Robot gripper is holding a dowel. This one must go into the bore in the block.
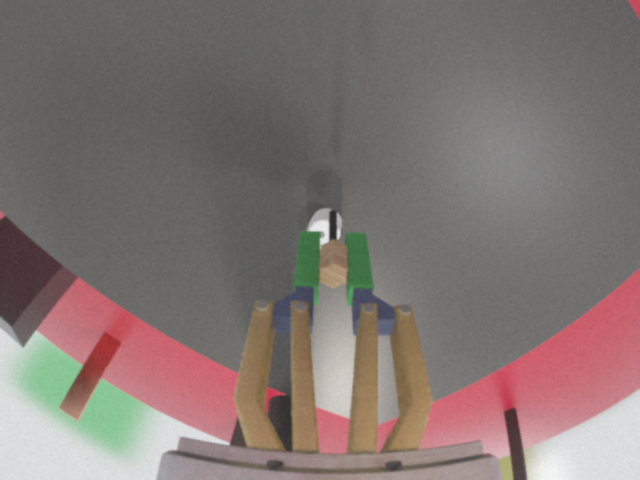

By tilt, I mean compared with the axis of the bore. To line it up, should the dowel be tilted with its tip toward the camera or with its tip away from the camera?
Tilt it 5° with its tip toward the camera.
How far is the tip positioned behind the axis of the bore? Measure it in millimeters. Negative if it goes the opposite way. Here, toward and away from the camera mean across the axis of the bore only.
-19.2
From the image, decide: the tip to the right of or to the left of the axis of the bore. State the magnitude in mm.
right, 4.7 mm
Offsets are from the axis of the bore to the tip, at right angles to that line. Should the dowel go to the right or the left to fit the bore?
It should go to the left.
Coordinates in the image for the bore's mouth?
[320, 234]
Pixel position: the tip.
[332, 213]
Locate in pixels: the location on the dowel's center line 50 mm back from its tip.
[333, 261]
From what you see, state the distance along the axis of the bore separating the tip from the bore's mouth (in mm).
1.6 mm
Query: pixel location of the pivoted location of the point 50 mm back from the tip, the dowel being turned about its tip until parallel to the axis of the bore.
[322, 265]
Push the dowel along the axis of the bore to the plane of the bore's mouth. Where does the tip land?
[333, 212]
